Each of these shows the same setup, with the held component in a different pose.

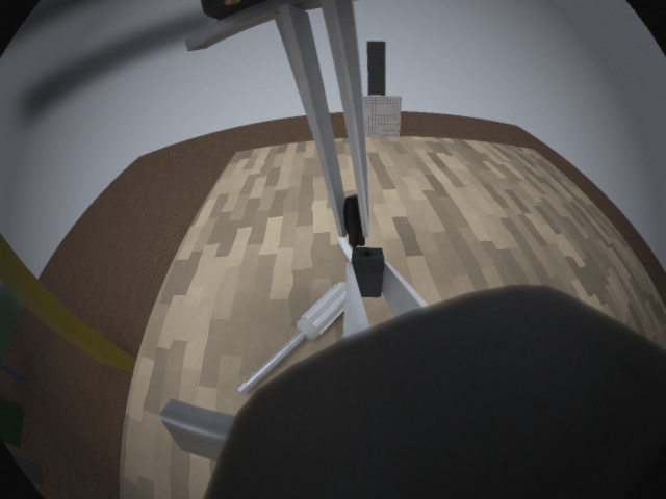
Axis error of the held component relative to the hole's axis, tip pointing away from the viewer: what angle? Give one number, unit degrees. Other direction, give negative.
0
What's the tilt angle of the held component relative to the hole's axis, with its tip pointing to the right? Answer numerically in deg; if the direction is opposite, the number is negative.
5
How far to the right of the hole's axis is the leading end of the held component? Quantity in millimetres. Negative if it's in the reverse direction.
-6
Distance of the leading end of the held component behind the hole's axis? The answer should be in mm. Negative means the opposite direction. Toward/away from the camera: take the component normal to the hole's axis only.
-2
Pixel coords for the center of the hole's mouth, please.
(367, 253)
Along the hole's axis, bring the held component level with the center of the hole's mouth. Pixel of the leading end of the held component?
(356, 254)

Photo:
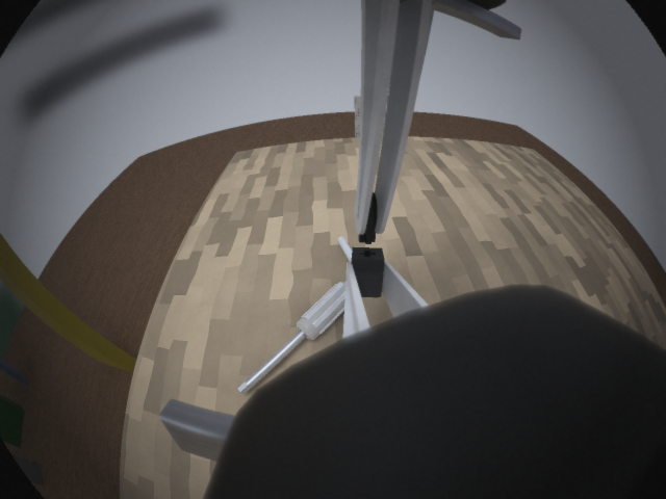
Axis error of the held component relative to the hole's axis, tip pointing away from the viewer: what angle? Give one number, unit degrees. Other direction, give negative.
0
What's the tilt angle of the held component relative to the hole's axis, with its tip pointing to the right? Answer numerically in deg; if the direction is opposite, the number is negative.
0
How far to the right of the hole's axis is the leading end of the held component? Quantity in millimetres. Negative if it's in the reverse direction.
-1
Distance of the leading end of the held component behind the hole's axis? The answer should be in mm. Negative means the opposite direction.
-4
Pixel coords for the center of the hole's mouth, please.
(367, 253)
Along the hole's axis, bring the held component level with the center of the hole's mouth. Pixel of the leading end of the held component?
(366, 255)

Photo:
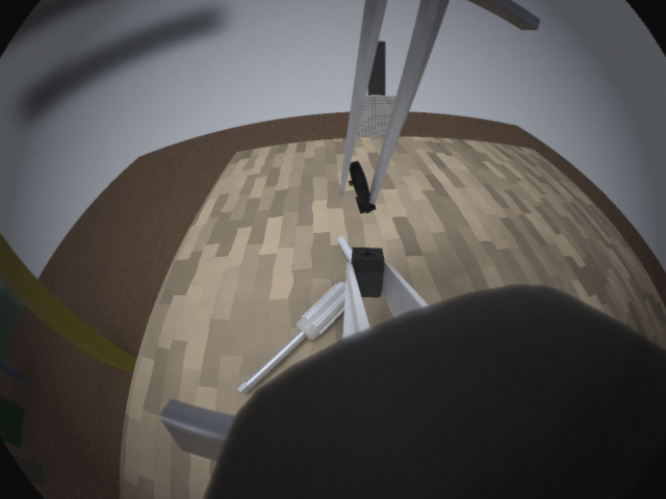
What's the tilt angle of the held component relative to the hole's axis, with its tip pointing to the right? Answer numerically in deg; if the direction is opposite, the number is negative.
17
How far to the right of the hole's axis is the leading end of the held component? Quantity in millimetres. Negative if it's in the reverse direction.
-1
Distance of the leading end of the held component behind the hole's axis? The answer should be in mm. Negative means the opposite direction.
-2
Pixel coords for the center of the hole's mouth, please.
(367, 253)
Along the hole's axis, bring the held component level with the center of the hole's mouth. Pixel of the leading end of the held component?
(366, 254)

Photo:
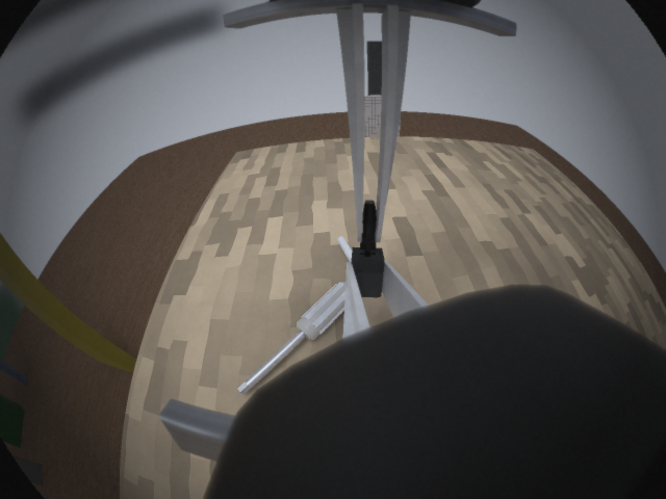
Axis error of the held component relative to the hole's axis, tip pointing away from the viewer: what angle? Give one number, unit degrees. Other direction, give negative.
0
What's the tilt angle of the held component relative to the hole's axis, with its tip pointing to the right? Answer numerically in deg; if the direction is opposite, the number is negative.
0
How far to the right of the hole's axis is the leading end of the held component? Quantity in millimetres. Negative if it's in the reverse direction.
0
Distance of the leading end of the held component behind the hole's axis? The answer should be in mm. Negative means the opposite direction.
0
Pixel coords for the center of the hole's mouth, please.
(367, 253)
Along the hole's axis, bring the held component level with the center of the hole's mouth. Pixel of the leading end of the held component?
(367, 253)

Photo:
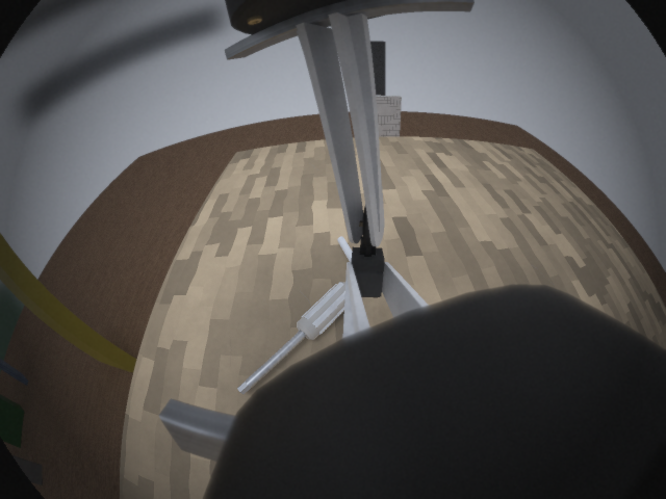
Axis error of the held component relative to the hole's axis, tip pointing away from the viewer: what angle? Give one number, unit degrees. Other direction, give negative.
0
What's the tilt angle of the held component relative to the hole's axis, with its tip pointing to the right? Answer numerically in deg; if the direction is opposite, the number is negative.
0
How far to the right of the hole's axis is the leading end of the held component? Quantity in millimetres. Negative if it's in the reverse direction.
0
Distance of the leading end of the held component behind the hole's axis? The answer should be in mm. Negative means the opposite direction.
0
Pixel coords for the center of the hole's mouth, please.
(367, 253)
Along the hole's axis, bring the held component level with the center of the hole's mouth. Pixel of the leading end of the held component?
(367, 253)

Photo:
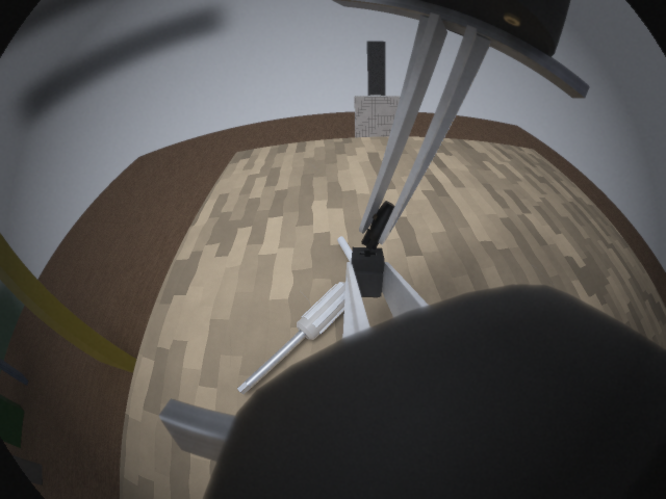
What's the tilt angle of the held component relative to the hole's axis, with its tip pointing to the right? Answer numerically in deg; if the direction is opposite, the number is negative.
-24
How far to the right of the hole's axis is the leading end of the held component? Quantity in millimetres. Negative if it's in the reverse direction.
0
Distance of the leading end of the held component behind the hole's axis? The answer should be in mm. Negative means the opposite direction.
0
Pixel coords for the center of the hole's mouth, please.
(367, 253)
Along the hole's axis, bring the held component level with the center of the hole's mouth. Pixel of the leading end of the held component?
(367, 253)

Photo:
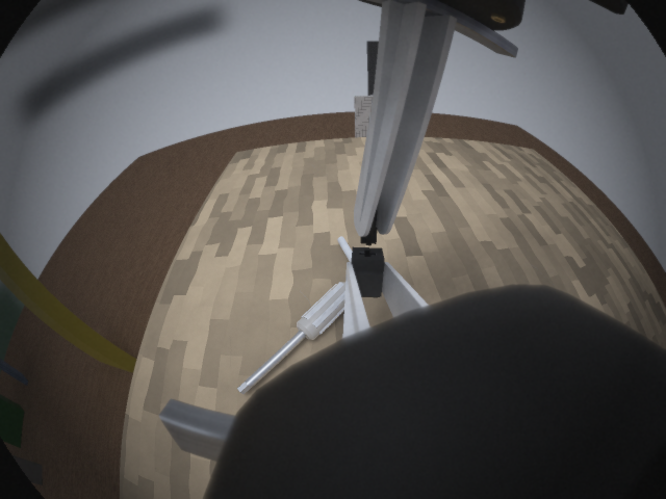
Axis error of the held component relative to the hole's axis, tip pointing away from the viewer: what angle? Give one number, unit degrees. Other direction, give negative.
0
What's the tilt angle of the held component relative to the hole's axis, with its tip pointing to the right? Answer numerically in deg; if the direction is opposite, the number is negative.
0
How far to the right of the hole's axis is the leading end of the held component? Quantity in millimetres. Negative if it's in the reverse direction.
0
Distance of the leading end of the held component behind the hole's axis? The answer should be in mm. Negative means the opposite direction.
0
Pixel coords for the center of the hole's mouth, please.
(367, 253)
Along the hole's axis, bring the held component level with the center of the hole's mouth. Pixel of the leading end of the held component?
(367, 253)

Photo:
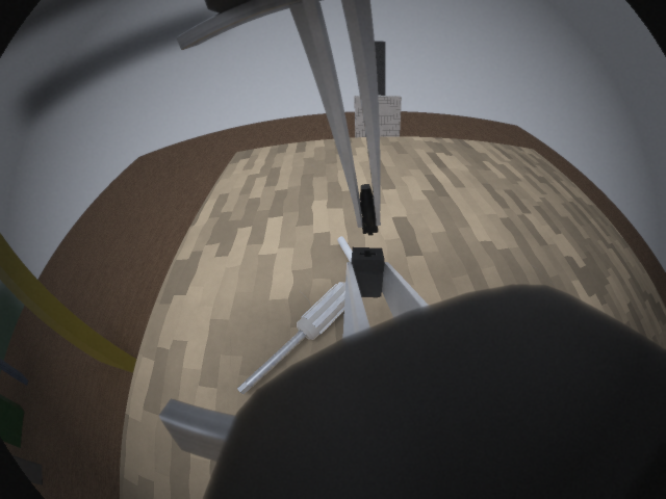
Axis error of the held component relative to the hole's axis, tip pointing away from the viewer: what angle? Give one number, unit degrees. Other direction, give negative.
8
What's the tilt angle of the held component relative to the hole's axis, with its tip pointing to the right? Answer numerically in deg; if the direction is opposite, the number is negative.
8
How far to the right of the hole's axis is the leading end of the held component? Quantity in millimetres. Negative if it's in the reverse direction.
1
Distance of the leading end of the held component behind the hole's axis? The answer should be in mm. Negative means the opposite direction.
5
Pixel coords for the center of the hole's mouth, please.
(367, 253)
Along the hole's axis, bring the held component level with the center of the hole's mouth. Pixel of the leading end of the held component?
(369, 250)
